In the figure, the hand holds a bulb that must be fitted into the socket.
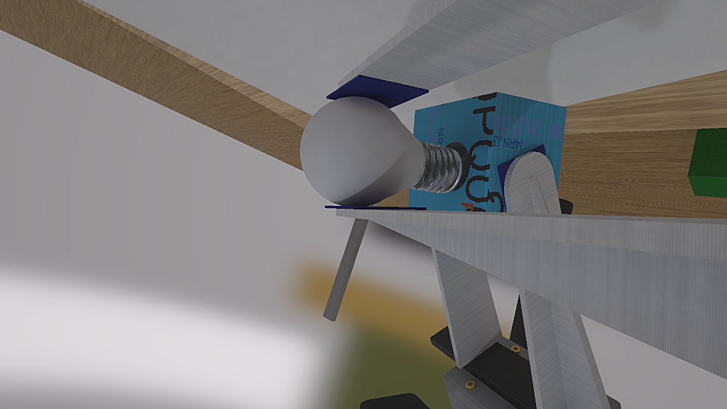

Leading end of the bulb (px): [447, 171]
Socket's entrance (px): [452, 166]
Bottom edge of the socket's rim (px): [450, 190]
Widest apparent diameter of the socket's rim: 49 px
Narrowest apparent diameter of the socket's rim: 32 px
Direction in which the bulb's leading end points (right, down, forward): [0.88, 0.11, 0.46]
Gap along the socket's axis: 3.1 mm
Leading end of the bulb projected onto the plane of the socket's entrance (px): [454, 171]
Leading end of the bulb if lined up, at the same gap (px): [446, 166]
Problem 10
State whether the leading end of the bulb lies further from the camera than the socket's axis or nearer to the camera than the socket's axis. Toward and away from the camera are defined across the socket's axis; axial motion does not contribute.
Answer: Nearer
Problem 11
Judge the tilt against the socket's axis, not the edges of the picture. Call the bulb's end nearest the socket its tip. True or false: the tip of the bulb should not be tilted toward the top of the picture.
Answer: False
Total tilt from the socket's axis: 5.5°
